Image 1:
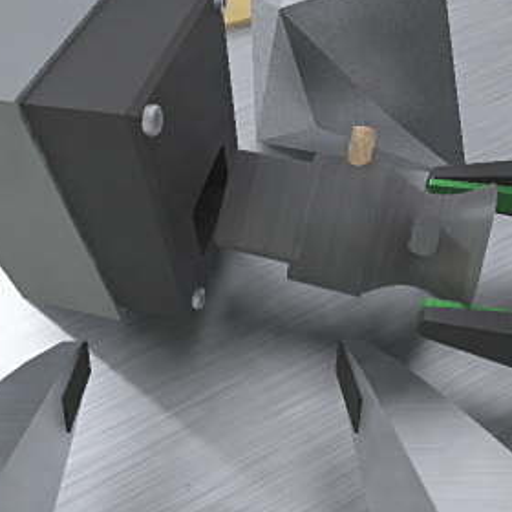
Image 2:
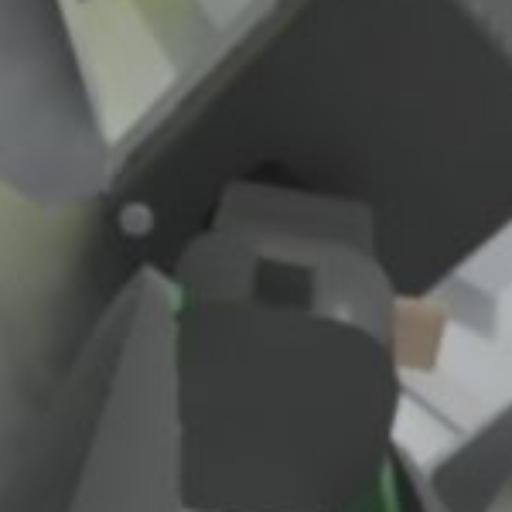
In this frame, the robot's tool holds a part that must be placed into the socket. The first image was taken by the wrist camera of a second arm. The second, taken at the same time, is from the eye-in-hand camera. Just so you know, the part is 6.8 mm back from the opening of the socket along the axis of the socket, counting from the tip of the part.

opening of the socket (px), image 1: (212, 200)
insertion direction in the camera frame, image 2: [0.02, -0.45, 0.89]

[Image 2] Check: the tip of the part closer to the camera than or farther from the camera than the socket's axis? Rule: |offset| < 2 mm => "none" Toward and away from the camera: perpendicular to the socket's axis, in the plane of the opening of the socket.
closer

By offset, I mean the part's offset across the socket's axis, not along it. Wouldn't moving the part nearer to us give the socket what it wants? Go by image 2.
No
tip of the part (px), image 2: (292, 236)
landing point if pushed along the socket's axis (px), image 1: (209, 197)

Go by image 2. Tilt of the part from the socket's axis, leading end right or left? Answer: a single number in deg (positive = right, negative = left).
4

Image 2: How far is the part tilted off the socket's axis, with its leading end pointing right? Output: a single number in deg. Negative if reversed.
4

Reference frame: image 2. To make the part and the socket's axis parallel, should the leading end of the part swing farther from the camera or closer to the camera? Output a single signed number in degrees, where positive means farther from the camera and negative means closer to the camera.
-1
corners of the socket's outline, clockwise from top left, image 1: (223, 140), (230, 189), (202, 260), (191, 213)
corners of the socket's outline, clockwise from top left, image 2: (194, 225), (270, 151), (378, 254), (301, 321)

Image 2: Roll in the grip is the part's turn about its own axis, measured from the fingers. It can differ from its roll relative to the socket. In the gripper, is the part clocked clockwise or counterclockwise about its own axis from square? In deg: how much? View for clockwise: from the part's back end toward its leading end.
counterclockwise, 31°

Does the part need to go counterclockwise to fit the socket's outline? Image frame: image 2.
No

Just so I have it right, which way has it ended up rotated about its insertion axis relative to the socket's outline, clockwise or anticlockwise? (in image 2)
Anticlockwise
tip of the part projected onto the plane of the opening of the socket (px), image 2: (291, 223)
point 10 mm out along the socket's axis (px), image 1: (244, 204)
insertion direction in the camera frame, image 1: [-0.95, -0.16, 0.27]
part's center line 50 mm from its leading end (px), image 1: (406, 238)
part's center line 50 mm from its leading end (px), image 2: (272, 362)
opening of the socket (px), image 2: (286, 240)
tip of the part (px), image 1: (231, 200)
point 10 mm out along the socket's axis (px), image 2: (286, 260)
